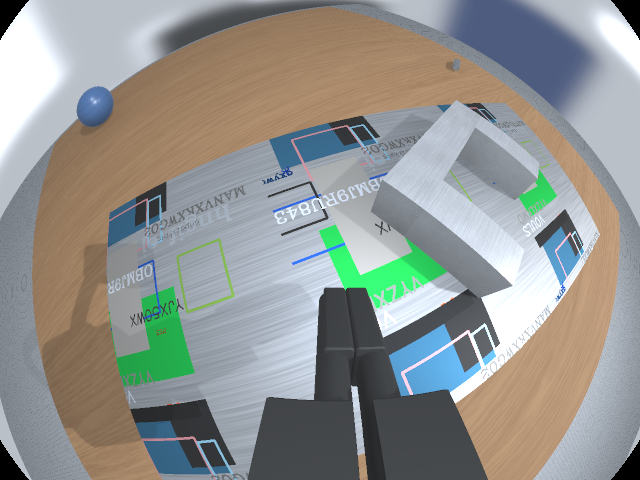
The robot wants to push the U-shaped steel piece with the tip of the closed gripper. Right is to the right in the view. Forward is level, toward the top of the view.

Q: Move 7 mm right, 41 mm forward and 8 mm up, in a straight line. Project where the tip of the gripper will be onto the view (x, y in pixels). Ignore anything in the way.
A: [357, 217]

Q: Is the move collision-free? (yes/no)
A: yes

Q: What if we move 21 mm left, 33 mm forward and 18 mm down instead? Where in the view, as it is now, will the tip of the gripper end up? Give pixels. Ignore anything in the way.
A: [303, 252]

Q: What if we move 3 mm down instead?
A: [343, 306]

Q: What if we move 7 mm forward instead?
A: [343, 291]
